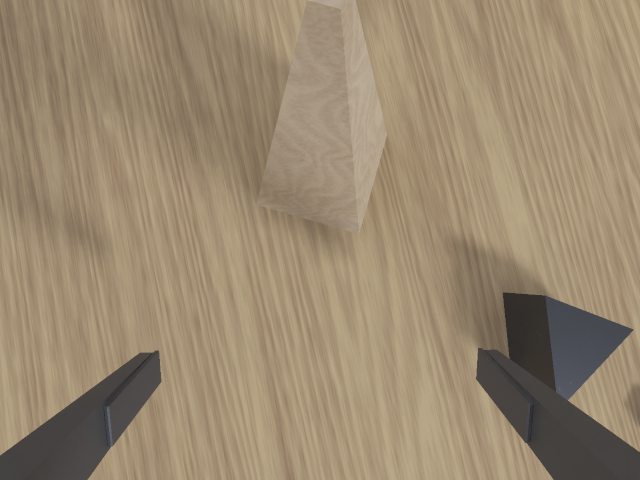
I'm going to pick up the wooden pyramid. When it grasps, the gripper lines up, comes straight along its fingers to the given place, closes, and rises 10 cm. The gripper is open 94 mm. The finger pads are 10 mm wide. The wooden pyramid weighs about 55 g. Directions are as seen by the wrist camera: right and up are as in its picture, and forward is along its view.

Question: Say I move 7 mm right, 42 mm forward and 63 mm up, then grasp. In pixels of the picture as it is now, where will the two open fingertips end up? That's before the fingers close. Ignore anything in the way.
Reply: (221, 177) and (453, 175)

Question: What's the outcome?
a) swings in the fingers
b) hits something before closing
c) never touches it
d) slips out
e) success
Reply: e
